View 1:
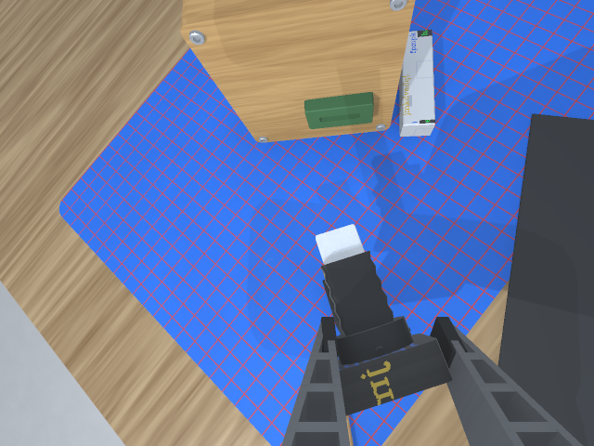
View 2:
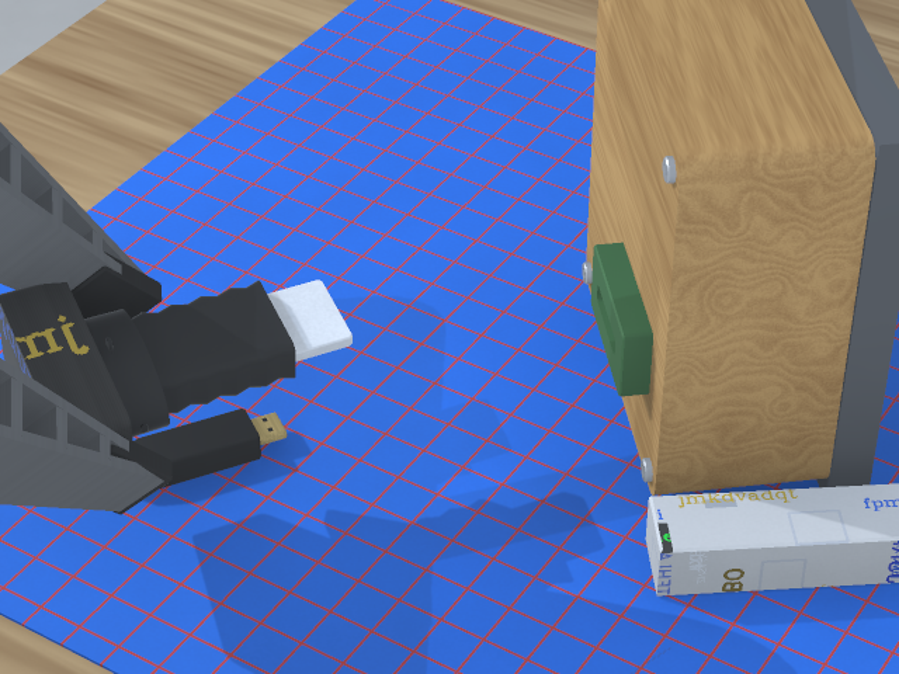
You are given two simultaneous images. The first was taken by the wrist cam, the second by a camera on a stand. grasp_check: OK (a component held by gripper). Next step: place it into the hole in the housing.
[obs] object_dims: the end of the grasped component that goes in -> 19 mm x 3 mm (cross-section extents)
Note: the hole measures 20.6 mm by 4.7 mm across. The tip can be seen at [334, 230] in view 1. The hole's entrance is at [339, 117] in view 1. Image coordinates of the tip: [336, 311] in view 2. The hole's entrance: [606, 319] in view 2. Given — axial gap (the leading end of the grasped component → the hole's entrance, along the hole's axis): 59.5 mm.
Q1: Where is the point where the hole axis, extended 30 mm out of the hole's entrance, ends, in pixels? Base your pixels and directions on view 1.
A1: [341, 173]

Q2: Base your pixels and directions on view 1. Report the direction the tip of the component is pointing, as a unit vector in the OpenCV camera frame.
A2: [-0.29, -0.92, 0.25]

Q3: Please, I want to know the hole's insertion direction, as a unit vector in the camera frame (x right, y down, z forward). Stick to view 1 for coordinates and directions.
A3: [-0.01, -0.98, 0.20]

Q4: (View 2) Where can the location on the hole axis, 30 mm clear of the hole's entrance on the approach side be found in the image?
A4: [472, 331]

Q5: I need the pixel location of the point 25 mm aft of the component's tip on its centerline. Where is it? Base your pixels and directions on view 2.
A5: [229, 342]

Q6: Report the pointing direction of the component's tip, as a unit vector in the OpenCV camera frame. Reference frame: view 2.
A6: [0.91, -0.27, 0.32]

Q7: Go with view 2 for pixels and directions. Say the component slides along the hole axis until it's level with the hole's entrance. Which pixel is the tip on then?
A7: [603, 288]

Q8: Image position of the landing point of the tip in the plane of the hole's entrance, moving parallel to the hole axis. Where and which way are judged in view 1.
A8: [330, 112]

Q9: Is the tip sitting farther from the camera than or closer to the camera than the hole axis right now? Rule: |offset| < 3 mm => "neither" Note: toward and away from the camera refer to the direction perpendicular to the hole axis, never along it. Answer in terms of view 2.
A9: neither

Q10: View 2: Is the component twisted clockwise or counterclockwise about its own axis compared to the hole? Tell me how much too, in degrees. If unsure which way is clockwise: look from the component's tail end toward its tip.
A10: 9° clockwise

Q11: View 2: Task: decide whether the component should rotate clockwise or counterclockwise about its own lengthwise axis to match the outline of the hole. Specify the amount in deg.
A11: 9° counterclockwise

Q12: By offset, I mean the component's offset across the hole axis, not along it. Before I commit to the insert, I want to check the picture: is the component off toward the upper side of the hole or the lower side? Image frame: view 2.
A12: It's off toward the upper side in the picture.

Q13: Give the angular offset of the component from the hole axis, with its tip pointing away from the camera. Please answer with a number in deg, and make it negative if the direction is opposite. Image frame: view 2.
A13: 13

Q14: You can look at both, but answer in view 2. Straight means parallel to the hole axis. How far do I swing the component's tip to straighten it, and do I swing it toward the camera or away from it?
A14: 13°, toward the camera
